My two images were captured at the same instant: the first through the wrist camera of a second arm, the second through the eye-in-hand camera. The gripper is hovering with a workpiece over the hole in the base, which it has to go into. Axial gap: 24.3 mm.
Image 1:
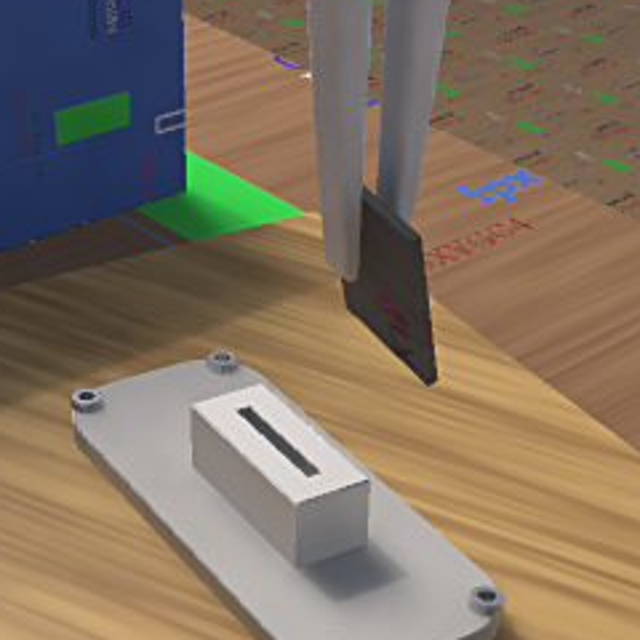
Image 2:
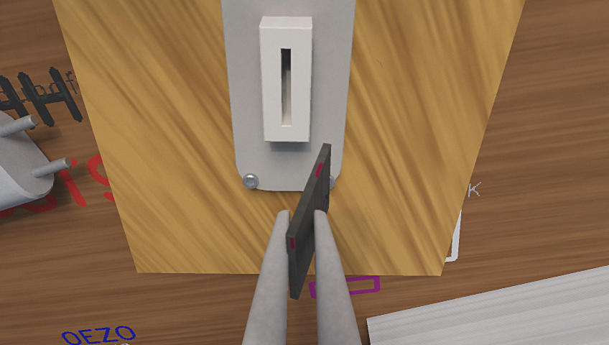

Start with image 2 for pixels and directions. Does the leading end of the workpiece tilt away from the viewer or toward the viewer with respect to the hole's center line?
Toward

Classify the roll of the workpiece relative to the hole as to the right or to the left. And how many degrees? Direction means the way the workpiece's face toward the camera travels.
1 deg left

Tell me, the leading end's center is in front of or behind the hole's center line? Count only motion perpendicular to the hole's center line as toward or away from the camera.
Behind

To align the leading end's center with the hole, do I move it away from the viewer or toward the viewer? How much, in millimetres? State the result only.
16.5 mm toward

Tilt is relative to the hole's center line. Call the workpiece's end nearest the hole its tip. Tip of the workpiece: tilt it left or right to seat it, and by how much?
Left by 17°

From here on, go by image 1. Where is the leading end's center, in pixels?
(391, 344)

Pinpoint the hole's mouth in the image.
(278, 440)

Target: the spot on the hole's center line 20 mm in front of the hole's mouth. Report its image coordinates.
(279, 342)

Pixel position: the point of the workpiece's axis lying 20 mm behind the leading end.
(378, 255)

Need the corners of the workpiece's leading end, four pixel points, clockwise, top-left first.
(346, 308), (356, 302), (438, 381), (428, 387)

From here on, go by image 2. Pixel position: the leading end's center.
(326, 177)

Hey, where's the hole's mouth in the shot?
(286, 89)

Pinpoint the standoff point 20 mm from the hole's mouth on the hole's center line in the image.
(283, 117)

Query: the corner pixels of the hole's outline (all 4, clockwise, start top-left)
(280, 49), (290, 49), (290, 125), (281, 125)

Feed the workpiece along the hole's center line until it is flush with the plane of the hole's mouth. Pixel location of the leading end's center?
(322, 136)

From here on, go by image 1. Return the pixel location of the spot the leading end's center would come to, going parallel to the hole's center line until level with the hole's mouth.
(383, 465)

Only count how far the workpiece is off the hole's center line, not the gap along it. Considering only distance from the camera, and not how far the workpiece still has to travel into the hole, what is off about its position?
It is too close to the camera
